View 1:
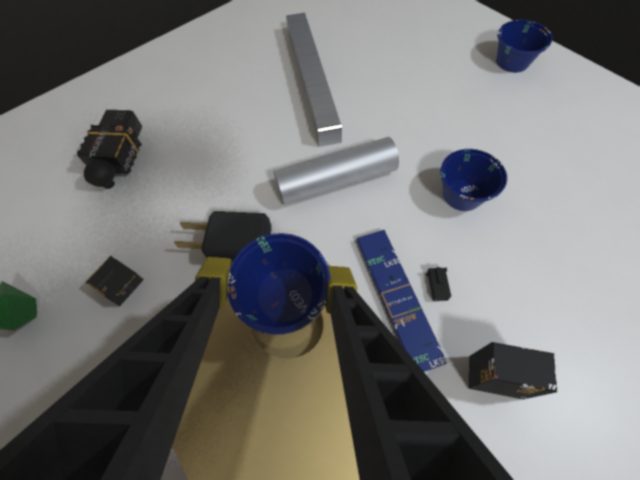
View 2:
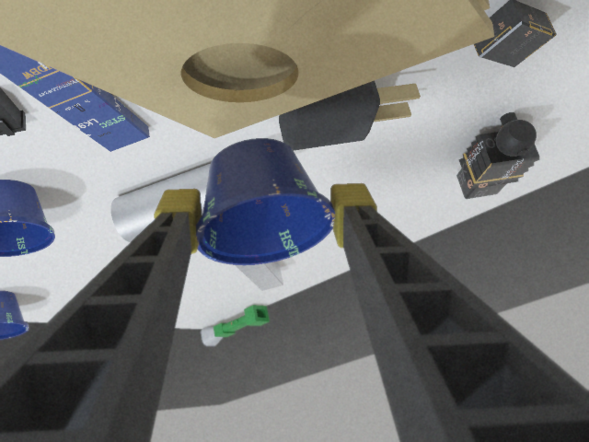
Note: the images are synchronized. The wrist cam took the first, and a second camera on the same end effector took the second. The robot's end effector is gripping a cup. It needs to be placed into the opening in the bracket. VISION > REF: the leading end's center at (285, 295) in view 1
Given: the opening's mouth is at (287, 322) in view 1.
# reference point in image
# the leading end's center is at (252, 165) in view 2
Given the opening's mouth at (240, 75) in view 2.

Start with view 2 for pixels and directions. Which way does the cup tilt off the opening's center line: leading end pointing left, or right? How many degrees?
Left, 8 deg

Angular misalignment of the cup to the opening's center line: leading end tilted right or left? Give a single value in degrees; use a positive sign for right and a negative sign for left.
-8

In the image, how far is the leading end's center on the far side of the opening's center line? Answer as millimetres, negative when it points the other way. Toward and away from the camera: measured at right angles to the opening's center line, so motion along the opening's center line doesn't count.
0

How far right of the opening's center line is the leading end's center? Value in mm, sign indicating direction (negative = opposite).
+3

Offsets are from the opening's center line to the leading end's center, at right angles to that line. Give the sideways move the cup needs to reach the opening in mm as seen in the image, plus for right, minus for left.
-3 mm

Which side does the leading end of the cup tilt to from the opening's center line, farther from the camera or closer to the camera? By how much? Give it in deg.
Farther, 14 deg
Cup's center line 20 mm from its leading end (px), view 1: (279, 282)
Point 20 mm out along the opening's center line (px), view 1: (290, 304)
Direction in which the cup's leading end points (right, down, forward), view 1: [0.04, 0.36, 0.93]
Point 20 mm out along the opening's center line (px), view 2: (242, 139)
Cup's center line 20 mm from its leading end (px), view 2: (265, 227)
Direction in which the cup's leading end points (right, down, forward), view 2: [-0.20, -0.86, 0.47]
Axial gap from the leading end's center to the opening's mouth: 28 mm
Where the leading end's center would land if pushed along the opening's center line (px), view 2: (249, 75)
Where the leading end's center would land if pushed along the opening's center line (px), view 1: (282, 321)

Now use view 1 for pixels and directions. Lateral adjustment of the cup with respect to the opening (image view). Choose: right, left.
Right
